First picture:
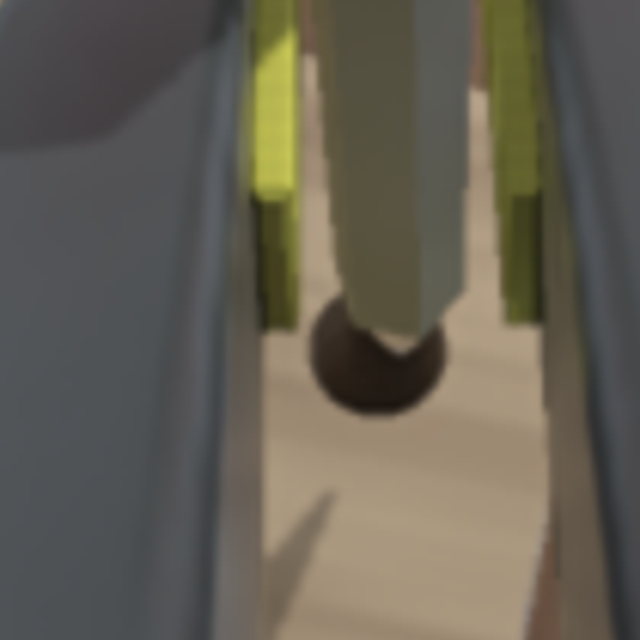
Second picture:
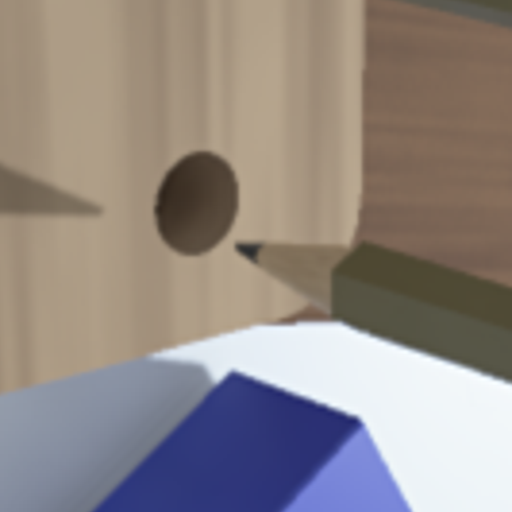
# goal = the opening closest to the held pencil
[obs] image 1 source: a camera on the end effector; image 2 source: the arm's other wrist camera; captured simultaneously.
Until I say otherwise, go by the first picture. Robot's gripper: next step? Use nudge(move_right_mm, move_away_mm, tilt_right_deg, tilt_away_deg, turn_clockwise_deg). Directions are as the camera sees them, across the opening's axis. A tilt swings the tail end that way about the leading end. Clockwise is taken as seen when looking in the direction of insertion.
nudge(-1.7, 2.1, 0, 0, 0)
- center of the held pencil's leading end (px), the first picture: (401, 348)
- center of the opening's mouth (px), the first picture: (377, 349)
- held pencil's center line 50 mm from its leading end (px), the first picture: (393, 92)
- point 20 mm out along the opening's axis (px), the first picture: (375, 262)
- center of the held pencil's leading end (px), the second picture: (237, 246)
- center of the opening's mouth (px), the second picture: (197, 203)
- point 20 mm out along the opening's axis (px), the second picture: (350, 253)
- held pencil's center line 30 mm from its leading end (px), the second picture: (479, 326)
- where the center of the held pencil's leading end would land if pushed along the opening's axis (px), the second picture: (184, 228)
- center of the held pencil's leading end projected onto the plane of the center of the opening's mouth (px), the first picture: (402, 378)
